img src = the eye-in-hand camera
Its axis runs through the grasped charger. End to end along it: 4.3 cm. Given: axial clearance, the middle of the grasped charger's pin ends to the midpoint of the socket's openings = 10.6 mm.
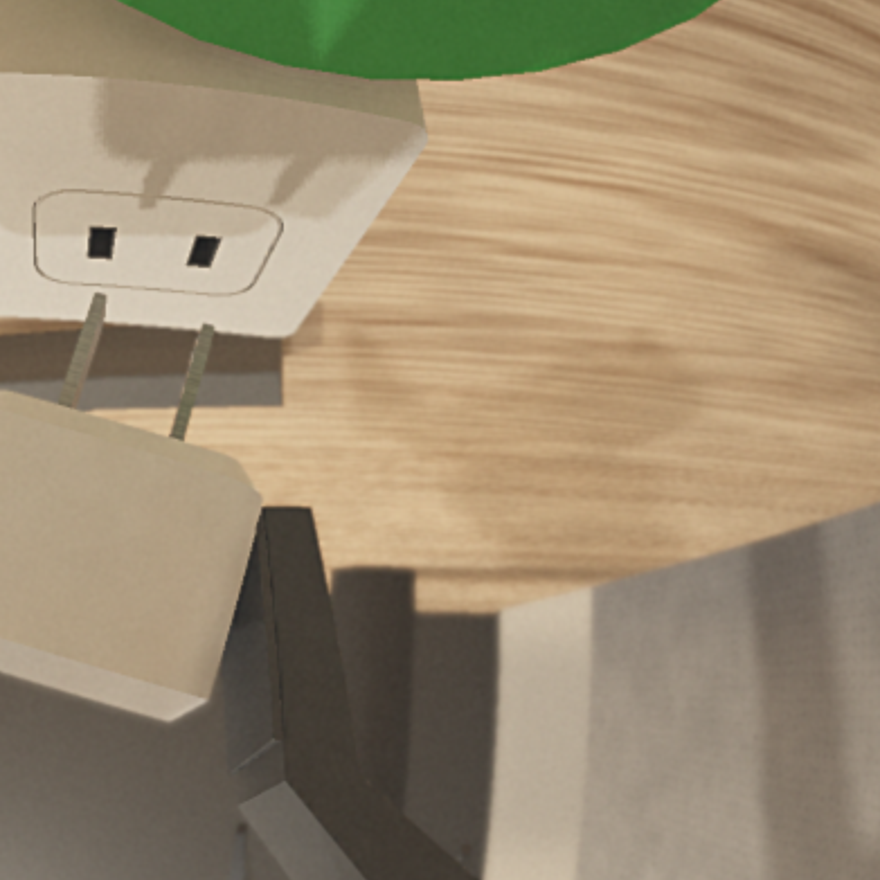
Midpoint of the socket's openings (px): [152, 247]
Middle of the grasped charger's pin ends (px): [153, 318]
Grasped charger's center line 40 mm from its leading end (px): [51, 652]
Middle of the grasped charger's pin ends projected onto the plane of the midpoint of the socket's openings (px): [154, 240]
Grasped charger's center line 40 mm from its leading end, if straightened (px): [139, 667]
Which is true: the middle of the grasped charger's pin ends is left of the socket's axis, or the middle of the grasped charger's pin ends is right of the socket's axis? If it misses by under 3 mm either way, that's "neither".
neither
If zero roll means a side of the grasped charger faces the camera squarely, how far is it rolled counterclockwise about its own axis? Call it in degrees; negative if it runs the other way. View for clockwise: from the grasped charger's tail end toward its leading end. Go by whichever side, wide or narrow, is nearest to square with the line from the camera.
1.8
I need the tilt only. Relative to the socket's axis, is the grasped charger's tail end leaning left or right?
Left
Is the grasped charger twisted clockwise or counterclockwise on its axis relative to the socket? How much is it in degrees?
Counterclockwise, 1.5°
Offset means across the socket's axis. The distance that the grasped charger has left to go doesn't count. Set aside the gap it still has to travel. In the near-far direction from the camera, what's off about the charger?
It's too near the camera.
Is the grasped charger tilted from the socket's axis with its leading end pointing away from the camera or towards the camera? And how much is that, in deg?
Away, 1.5°
